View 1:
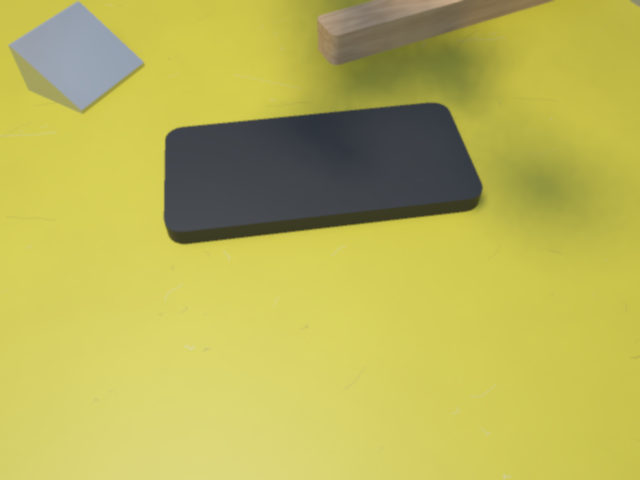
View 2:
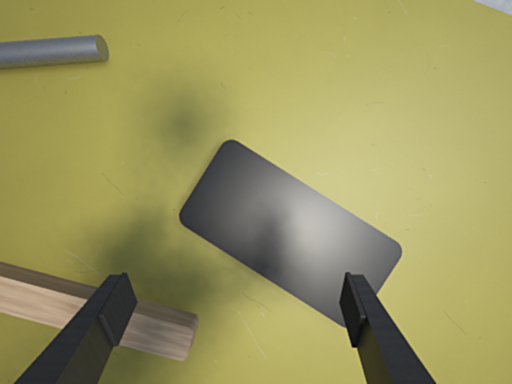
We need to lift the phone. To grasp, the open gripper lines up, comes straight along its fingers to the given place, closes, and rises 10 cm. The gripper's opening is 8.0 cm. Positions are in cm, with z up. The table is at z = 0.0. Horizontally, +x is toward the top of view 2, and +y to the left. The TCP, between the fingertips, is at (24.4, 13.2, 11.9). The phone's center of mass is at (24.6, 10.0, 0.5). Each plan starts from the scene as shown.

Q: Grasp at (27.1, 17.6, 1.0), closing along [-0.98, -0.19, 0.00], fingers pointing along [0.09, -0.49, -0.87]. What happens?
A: It slips out of the fingers as they lift.

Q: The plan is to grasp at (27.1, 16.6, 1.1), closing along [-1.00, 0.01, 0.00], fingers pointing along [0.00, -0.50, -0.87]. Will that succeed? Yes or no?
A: No

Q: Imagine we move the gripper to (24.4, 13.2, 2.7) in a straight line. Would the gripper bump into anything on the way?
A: No

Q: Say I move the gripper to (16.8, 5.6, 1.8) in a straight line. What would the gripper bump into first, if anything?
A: Nothing

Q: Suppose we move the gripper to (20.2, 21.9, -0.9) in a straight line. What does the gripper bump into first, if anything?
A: The hammer
